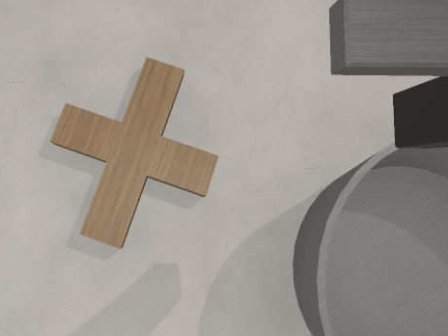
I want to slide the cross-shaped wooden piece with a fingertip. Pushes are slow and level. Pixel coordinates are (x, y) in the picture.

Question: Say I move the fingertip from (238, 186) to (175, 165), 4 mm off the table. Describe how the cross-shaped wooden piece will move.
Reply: It slides along with almost no turn.

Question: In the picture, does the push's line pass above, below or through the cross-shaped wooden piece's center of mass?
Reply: Through it

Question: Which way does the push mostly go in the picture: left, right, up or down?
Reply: left
